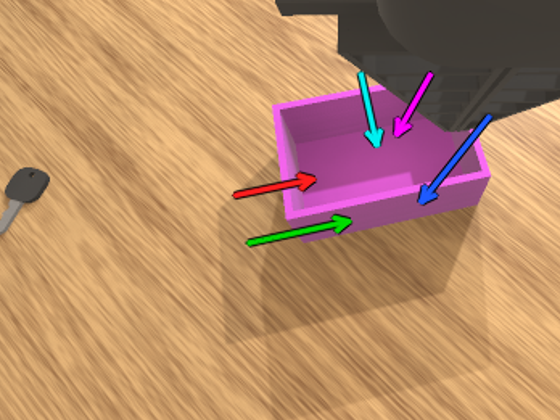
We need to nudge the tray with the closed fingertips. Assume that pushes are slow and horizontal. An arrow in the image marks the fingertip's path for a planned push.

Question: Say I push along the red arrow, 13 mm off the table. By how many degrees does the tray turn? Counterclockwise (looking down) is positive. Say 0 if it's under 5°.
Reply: 0

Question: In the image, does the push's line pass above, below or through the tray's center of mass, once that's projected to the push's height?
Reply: Through it

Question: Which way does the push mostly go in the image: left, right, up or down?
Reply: right

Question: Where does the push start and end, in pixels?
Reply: From (235, 195) to (313, 179)
